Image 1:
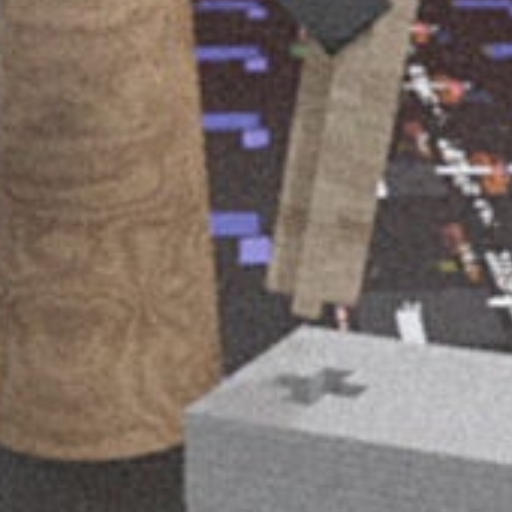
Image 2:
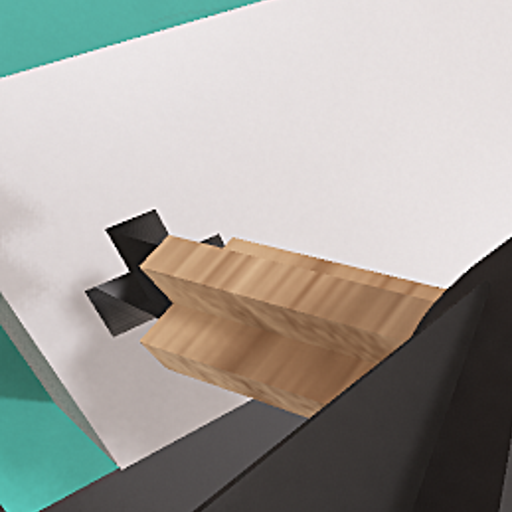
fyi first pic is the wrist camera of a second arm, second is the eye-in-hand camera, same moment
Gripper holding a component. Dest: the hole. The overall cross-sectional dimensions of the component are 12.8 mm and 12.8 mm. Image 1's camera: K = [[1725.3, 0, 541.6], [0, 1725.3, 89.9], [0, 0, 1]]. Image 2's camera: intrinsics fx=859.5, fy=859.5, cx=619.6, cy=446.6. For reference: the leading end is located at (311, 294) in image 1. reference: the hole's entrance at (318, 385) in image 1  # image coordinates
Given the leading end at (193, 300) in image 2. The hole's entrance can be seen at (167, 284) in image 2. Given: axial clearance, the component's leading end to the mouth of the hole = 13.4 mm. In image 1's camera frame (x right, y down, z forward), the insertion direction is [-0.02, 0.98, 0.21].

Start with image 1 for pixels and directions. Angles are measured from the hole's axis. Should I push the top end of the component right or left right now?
Left

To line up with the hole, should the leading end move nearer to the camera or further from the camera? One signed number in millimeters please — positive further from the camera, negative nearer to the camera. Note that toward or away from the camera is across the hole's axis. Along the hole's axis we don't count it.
-1.3

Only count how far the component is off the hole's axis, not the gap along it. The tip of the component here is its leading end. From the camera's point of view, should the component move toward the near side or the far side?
Toward the near side.

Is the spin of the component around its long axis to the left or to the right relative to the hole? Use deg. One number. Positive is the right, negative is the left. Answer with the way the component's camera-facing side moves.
18

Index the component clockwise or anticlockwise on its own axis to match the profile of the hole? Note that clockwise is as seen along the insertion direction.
Clockwise

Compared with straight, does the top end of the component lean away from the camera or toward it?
toward

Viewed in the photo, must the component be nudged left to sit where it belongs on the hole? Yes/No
No

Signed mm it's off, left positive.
0.9 mm
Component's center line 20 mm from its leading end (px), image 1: (333, 178)
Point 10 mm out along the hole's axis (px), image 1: (317, 319)
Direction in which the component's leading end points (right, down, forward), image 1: [-0.21, 0.85, 0.48]
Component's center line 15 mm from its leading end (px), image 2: (314, 335)
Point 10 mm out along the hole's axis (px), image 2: (199, 296)
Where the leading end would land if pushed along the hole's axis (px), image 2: (150, 282)
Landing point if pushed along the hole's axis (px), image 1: (312, 382)
